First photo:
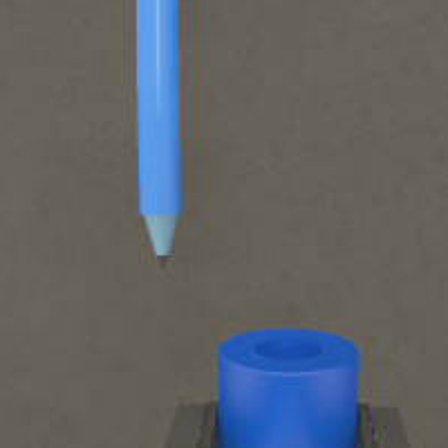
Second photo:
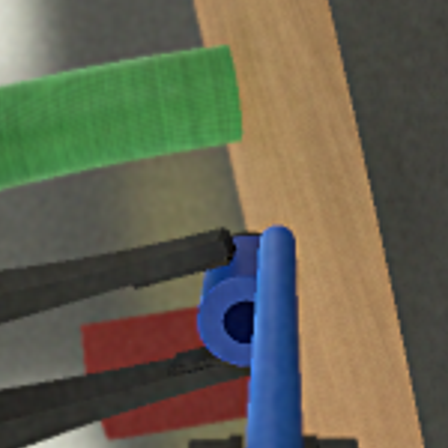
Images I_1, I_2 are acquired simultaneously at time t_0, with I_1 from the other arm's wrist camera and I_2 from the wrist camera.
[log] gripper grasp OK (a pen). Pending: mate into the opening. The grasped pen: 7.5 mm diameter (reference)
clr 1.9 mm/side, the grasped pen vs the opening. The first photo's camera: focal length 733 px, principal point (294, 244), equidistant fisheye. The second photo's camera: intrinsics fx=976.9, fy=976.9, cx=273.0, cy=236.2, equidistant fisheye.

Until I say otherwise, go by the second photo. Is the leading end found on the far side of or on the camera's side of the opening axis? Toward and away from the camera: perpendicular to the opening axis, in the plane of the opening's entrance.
Camera's side
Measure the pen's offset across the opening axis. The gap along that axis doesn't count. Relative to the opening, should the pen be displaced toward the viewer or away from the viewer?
Away from the viewer
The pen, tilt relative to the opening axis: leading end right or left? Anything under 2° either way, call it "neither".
neither
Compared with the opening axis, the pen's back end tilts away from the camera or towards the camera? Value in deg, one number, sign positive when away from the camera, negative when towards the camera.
-1
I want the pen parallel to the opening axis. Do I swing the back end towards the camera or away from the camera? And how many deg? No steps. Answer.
1° away
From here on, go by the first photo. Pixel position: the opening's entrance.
(288, 348)
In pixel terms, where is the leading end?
(162, 268)
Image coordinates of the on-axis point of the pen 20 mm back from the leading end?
(159, 160)
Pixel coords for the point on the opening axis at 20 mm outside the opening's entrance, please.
(290, 229)
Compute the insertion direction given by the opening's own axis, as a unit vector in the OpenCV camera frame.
[-0.01, 0.98, 0.18]
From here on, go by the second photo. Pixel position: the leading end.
(277, 227)
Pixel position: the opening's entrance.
(246, 322)
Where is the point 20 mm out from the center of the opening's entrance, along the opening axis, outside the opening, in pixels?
(244, 360)
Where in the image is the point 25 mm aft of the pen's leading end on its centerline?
(277, 266)
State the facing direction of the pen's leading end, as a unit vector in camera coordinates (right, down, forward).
[0.01, -0.32, 0.95]
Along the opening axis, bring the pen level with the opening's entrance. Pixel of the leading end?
(277, 213)
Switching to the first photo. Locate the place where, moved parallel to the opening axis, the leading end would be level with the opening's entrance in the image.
(164, 319)
